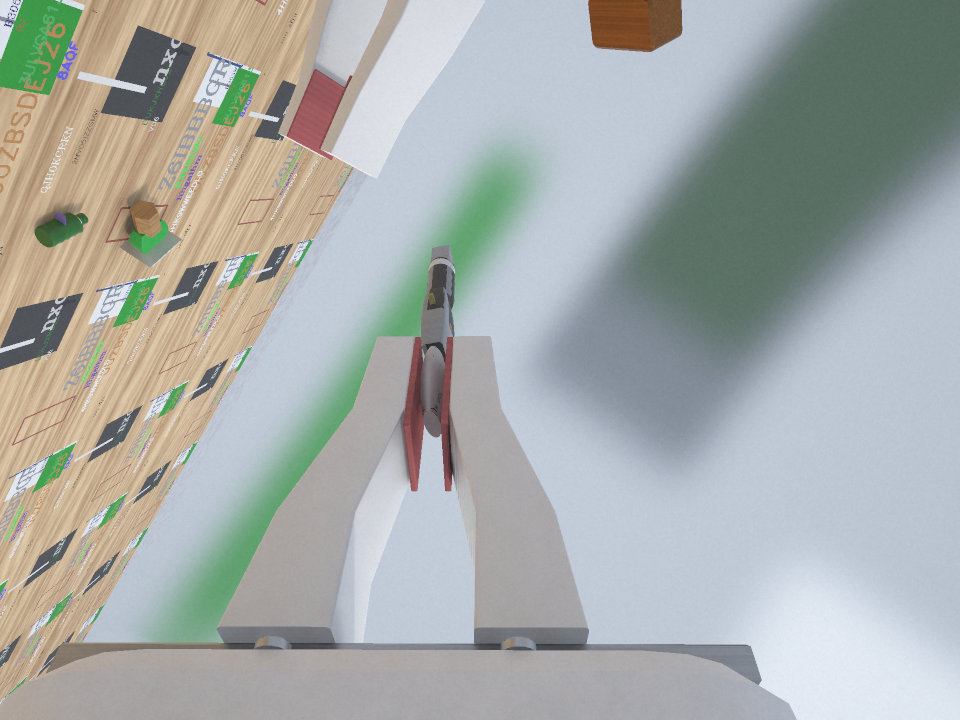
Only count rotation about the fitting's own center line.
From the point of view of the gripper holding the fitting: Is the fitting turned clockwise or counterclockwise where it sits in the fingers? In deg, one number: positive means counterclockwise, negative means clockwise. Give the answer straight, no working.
11

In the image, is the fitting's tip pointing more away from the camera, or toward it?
away

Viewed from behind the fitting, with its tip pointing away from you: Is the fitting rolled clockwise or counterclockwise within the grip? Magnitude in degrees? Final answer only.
counterclockwise, 11 deg
